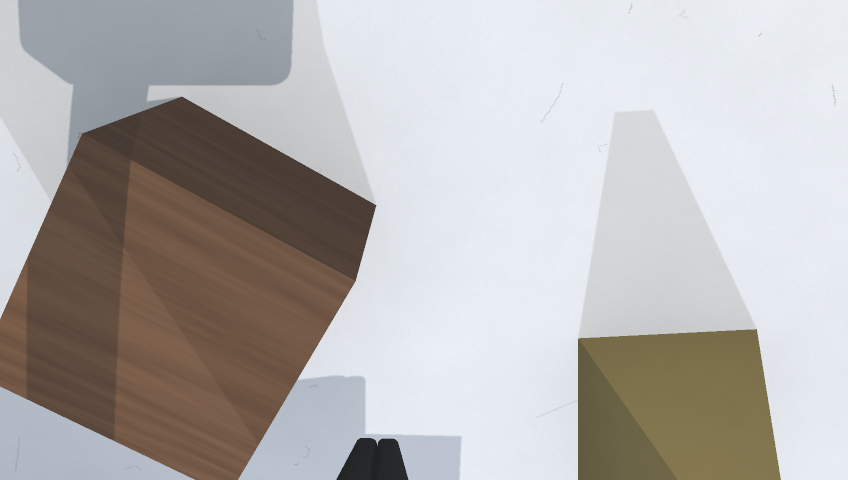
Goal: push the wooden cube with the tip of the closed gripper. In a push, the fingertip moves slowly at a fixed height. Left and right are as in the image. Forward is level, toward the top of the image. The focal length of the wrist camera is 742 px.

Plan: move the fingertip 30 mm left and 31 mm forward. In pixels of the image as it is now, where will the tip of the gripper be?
(241, 345)

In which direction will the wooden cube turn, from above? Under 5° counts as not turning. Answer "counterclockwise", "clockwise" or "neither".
neither

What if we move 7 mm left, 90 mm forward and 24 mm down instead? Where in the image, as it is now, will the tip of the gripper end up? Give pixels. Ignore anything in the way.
(346, 65)
